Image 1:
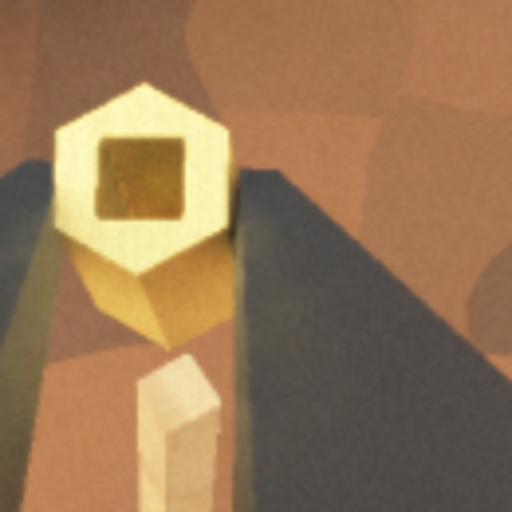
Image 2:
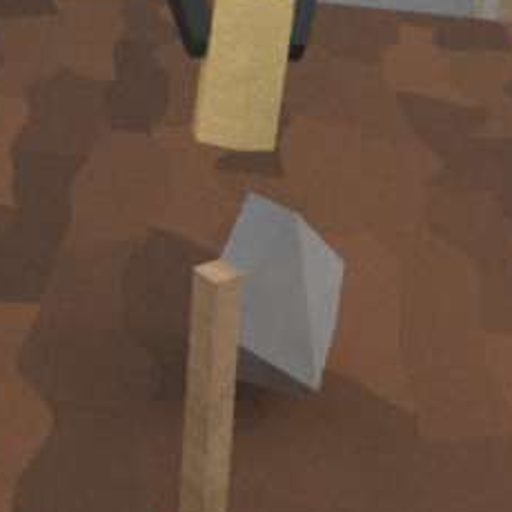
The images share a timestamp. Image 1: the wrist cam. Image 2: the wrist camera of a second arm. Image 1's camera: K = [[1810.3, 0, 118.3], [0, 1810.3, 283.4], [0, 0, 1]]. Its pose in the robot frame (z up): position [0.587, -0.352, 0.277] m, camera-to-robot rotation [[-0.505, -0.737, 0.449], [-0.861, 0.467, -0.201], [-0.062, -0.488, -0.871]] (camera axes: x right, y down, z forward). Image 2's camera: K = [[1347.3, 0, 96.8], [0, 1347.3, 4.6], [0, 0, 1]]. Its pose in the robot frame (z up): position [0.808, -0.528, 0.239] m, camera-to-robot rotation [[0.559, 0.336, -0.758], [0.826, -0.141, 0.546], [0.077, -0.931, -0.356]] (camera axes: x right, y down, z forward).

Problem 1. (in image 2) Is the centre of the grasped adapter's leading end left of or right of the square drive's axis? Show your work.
Leading end at [232, 142], square drive at [218, 270]
Gap along the axis ≈ 25.0 mm
Pushed straight on, it lands at [223, 275]
Its miss has a component of 5.5 px right
Scale that way ≈ 5.78 px/mm
Offset = 5.5 / 5.78 = 1.0 mm
Final answer: right
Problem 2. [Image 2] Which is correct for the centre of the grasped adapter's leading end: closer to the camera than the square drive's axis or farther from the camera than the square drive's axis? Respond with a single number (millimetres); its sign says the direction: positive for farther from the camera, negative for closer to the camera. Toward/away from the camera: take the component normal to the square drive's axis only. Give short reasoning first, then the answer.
Image 2: leading end at [232, 142], square drive at [218, 270]
Image 1: leading end at [173, 268], square drive at [178, 392]
Let g be the gap along the axis, d the offset away from image 2's camera, and s the offset to the right in image 2
s ≈ 1.0 mm
In image 2 it looks 21.3 mm out along the axis: 0.88 g + 0.47 d = 21.3
In image 1 it looks 10.9 mm out along the axis: 0.37 g - 0.92 d + 0.14 s = 10.9
Solving: g = 25.1 mm, d = -1.6 mm
Final answer: -1.6
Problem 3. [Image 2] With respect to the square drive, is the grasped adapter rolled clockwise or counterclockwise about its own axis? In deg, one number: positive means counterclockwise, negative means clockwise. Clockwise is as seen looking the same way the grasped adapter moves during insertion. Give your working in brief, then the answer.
Across its leading end, its midline runs from [194, 137] to [270, 146]
Matched to the square drive, that would run from [202, 143] to [260, 141]
So it's rolled about 34° clockwise
Final answer: -34
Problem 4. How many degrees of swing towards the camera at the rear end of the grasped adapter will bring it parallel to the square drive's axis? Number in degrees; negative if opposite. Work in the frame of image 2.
11
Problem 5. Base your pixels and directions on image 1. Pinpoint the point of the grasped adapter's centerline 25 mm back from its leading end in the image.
[141, 180]
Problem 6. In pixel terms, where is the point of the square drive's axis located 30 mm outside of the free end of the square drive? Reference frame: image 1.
[181, 261]
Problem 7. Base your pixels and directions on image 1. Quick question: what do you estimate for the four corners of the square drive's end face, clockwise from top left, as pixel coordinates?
[134, 382], [188, 352], [221, 402], [167, 433]
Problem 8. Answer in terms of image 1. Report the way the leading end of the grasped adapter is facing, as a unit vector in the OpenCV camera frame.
[0.12, 0.26, 0.96]
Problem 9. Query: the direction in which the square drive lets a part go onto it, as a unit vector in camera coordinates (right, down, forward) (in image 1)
[0.02, 0.43, 0.90]
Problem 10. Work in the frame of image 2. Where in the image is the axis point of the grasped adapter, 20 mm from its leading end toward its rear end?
[248, 24]
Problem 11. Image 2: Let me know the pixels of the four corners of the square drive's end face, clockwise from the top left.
[192, 267], [220, 258], [243, 273], [215, 283]
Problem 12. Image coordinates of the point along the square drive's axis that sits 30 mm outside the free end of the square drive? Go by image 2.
[228, 110]
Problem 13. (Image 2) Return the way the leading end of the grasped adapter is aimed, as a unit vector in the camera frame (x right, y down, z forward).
[-0.12, 0.99, 0.11]
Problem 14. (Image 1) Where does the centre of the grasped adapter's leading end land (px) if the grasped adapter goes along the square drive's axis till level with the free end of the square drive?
[171, 376]
